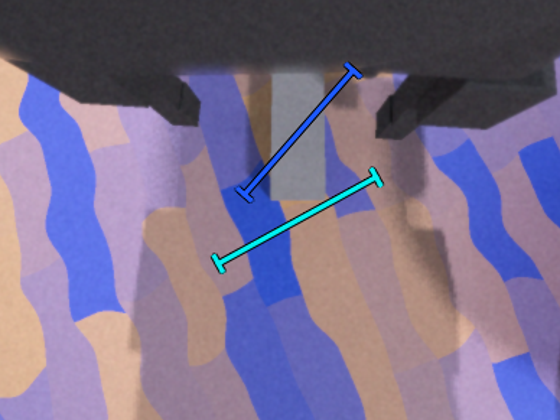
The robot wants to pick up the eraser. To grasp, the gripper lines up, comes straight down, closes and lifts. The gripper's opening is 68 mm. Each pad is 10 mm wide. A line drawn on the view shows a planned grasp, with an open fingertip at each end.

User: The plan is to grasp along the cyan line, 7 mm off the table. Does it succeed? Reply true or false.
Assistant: false
